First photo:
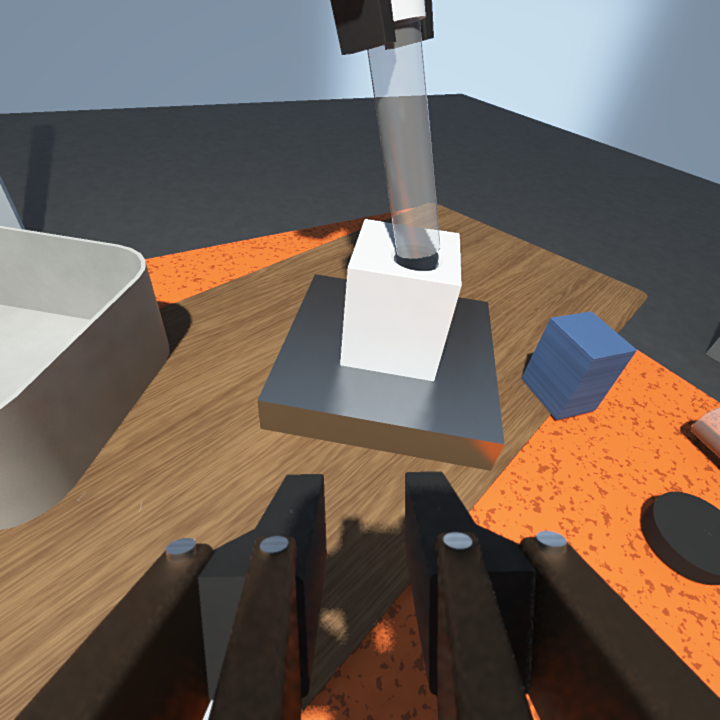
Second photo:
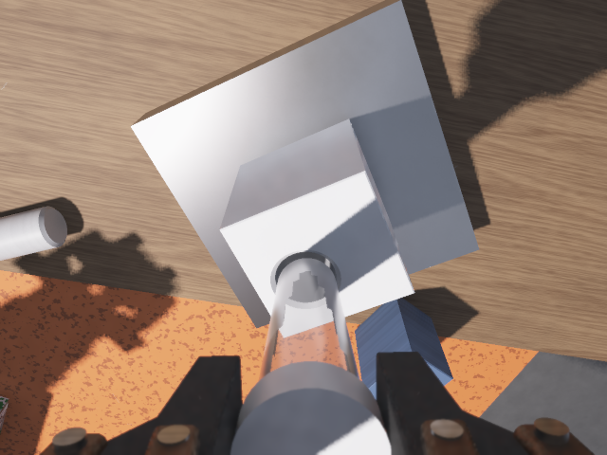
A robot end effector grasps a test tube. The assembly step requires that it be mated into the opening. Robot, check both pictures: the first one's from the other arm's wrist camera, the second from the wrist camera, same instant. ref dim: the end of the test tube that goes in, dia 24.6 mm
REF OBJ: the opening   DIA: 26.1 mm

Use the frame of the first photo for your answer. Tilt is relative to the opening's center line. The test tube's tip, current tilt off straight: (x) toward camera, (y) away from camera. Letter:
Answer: x
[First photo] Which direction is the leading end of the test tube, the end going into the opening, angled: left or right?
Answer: right
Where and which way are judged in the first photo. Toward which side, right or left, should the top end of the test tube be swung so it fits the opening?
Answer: right
